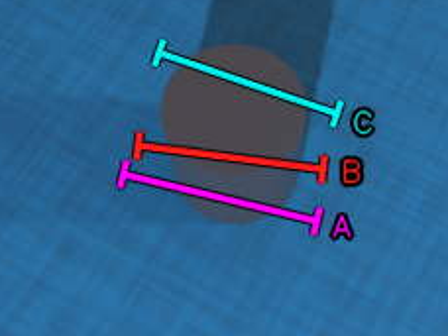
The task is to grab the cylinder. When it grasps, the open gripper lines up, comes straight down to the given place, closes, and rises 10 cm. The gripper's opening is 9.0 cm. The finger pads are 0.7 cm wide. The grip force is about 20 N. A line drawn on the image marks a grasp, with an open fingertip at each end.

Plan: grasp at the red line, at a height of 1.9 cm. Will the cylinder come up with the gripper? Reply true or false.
true
